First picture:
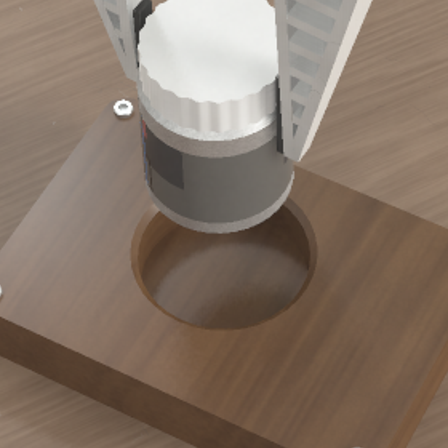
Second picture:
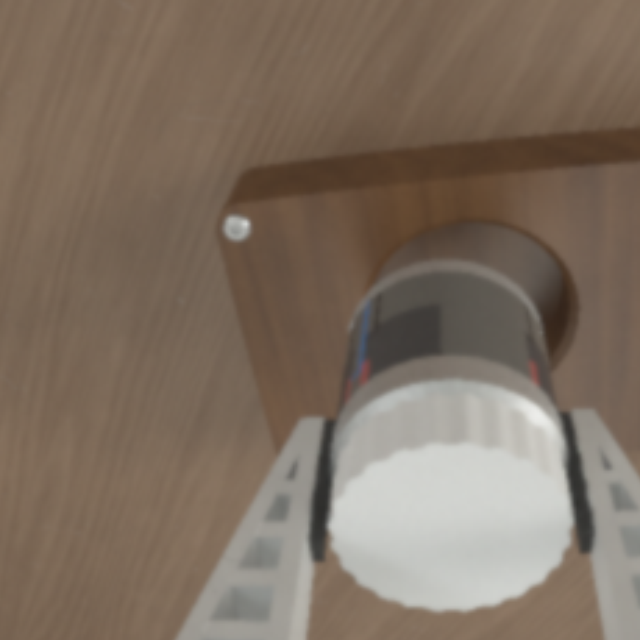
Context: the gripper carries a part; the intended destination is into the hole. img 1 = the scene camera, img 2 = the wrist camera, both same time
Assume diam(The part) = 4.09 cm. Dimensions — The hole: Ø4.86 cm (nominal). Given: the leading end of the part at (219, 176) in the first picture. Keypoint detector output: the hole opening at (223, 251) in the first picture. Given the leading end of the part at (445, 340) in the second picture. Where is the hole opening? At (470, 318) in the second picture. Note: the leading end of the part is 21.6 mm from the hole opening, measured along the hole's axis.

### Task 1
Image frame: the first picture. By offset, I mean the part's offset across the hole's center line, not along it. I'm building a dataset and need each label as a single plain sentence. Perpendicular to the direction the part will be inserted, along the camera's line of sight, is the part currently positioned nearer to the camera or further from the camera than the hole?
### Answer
It is positioned further from the camera.
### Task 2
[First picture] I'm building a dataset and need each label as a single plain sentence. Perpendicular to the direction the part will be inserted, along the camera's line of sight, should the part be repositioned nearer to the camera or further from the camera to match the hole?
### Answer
It should be repositioned nearer to the camera.
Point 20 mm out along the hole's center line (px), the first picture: (222, 209)
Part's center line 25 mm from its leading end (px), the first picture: (217, 120)
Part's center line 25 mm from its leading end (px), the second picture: (447, 413)
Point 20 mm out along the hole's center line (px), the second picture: (474, 366)
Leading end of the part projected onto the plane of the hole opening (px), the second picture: (443, 290)
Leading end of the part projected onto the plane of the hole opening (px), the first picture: (220, 222)
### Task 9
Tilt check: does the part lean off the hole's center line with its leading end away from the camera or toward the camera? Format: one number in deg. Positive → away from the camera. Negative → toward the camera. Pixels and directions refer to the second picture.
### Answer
0
